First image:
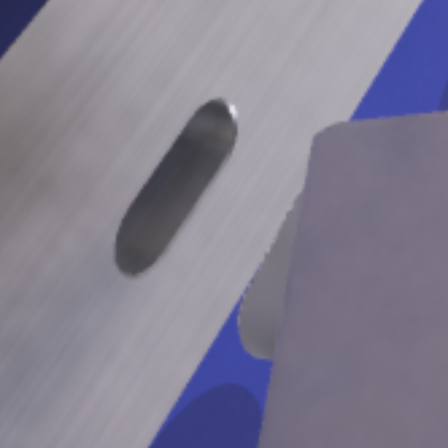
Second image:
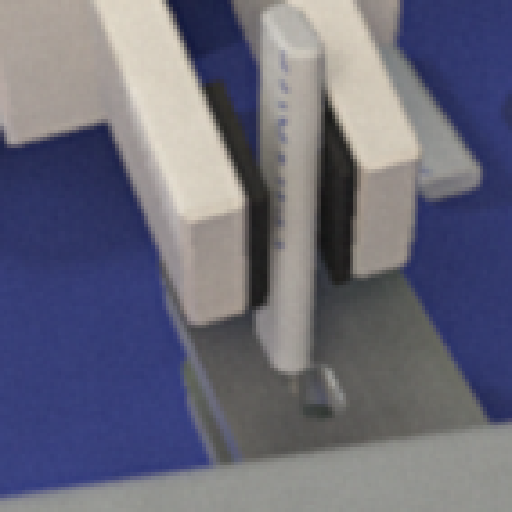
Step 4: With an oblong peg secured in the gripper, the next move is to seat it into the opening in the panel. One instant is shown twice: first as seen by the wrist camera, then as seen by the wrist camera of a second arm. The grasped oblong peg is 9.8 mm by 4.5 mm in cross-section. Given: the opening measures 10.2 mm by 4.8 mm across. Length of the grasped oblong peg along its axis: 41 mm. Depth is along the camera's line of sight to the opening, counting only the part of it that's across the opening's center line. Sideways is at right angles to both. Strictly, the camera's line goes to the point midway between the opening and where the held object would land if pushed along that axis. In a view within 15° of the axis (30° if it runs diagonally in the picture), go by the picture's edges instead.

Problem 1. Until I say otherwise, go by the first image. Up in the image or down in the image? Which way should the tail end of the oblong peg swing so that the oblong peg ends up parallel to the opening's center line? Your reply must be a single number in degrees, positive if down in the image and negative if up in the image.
5.6

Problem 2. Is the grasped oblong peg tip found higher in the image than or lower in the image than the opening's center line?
Lower

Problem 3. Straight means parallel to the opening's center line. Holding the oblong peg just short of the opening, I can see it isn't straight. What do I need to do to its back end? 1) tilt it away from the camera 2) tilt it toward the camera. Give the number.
1

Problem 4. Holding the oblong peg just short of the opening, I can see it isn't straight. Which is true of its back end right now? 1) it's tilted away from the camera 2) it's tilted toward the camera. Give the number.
2

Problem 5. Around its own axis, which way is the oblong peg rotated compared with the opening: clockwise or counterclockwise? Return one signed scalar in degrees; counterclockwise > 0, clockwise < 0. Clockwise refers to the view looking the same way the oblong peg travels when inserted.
1.9

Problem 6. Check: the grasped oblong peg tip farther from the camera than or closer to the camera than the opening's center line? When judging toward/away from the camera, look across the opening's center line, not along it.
Farther

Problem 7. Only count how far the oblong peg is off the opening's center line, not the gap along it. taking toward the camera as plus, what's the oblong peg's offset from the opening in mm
-2.3 mm
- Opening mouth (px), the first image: x=179, y=186
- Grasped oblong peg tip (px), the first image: x=283, y=261
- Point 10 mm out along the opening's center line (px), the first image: x=330, y=238
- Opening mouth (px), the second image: x=315, y=391
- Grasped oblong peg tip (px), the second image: x=282, y=349
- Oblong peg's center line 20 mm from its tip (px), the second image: x=287, y=204
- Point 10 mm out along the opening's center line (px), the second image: x=304, y=323
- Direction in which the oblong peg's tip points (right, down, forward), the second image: [-0.10, 0.68, 0.72]
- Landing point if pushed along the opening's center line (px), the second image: x=290, y=393
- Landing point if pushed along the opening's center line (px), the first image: x=188, y=226

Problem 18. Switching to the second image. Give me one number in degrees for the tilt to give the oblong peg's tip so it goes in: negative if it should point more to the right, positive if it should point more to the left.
-8.8°

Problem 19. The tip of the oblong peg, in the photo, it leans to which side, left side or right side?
left
